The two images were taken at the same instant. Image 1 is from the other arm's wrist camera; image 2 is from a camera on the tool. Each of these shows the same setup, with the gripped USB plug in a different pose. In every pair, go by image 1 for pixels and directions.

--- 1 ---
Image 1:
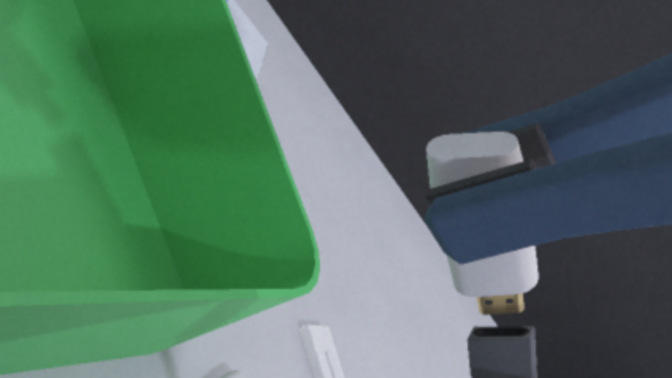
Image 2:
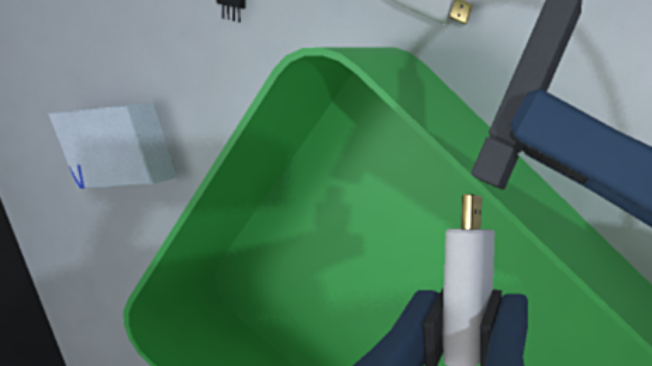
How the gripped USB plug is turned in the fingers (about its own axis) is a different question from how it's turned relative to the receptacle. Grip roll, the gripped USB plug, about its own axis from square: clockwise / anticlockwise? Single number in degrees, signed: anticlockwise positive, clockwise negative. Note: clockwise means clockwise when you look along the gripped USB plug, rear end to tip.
6
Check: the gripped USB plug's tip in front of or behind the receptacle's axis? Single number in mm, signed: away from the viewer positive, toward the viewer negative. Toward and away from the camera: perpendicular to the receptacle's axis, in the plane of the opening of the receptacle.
1.9
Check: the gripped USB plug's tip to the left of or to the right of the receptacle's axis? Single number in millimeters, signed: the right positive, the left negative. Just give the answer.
0.4

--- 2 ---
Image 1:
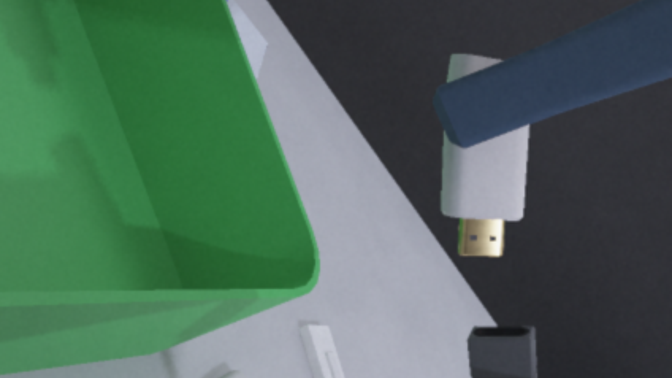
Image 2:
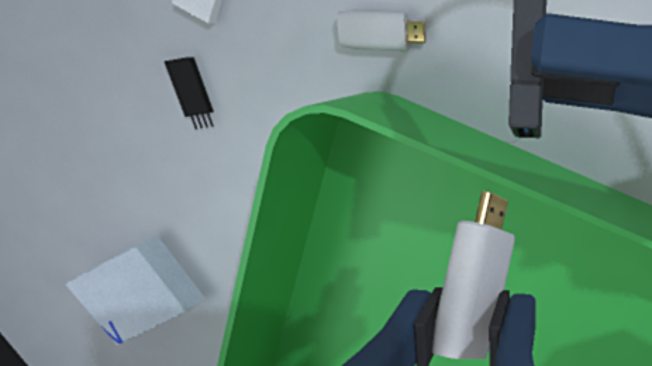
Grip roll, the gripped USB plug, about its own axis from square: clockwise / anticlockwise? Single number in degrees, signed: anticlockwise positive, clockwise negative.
27
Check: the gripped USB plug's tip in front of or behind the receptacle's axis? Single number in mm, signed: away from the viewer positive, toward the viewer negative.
6.8
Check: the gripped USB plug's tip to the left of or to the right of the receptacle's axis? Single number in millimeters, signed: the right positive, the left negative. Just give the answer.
-2.7

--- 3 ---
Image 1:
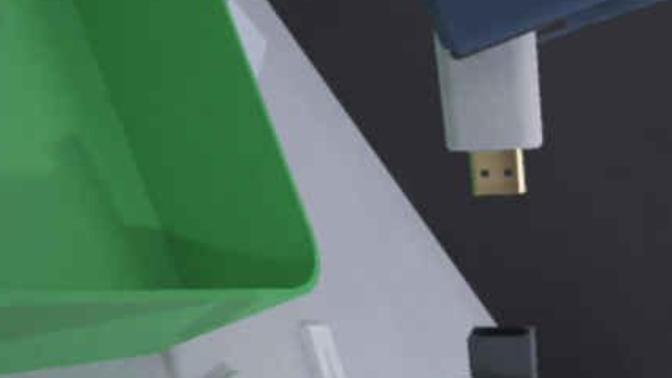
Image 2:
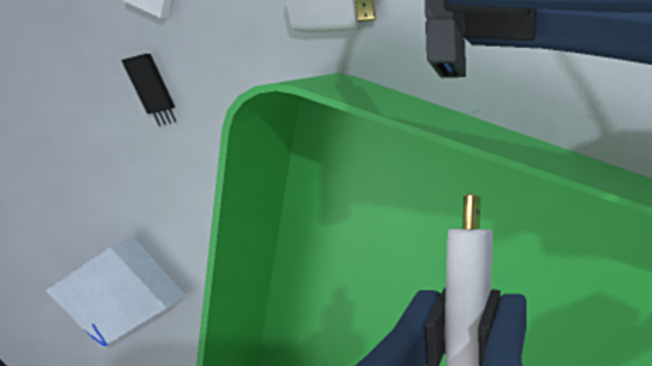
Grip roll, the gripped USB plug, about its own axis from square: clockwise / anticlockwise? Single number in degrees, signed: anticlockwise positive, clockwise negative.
0
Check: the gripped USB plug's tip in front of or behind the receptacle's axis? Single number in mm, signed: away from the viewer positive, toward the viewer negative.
-4.9
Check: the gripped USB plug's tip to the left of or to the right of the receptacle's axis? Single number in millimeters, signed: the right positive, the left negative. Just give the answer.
1.3

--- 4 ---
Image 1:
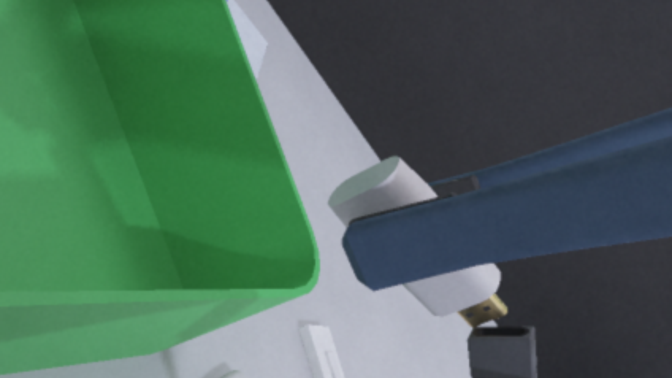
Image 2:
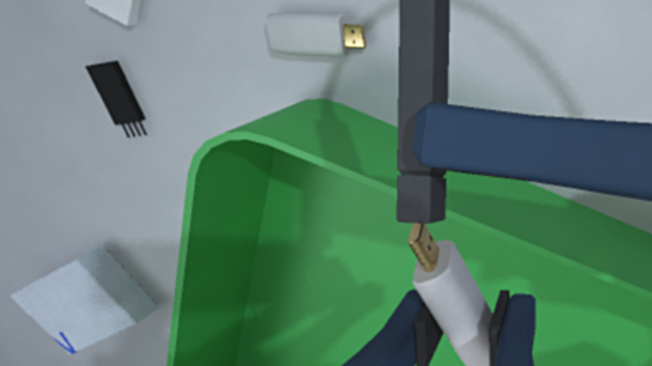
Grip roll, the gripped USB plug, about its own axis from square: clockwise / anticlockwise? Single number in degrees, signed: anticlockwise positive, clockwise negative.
-9
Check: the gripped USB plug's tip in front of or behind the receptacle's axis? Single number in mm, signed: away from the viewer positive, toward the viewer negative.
2.3
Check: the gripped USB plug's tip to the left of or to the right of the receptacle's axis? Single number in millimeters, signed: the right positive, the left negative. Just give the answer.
-2.0
